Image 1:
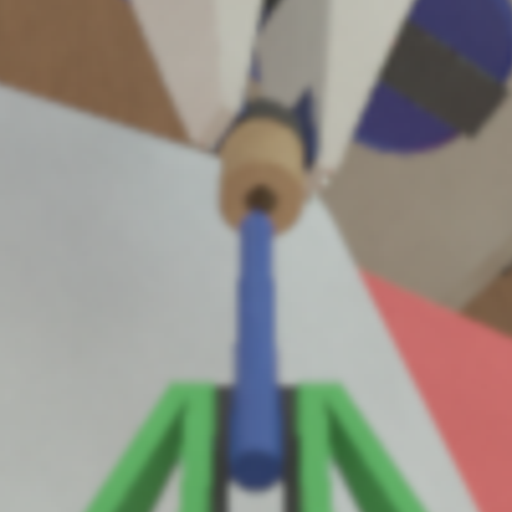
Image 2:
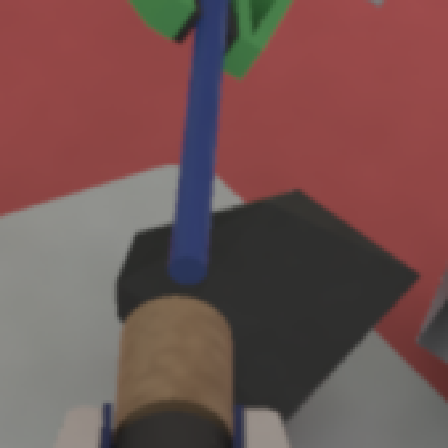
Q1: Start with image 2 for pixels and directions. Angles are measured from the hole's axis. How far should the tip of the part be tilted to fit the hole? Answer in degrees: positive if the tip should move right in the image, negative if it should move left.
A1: +3°
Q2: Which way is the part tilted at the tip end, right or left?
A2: Left
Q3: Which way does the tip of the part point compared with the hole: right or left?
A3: Left
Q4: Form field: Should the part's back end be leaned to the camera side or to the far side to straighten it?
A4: The back end should be leaned 6° to the far side.
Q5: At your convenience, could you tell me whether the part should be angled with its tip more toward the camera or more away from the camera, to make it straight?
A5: Toward
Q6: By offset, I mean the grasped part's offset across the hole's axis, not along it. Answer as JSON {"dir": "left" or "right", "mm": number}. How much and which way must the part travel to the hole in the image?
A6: {"dir": "left", "mm": 1.1}
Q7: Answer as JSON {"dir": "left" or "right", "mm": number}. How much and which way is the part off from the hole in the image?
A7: {"dir": "right", "mm": 1.1}
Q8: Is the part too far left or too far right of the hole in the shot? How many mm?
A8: Right, 1.1 mm
